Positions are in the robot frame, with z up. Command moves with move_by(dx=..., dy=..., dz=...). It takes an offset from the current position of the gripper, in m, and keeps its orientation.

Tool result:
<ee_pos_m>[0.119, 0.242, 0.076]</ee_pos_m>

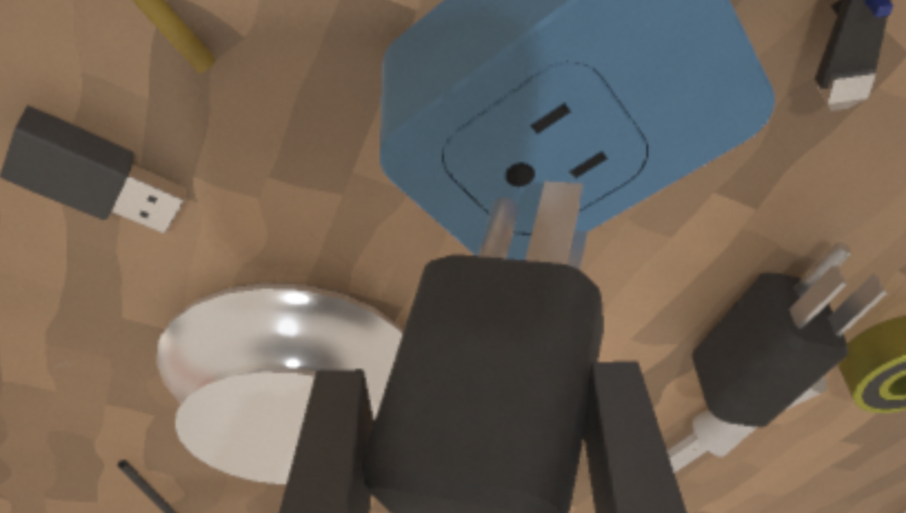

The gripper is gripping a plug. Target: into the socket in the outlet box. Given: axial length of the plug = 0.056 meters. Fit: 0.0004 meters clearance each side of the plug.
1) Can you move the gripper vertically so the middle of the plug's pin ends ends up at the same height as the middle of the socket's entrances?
move_by(dx=0.000, dy=0.000, dz=-0.010)
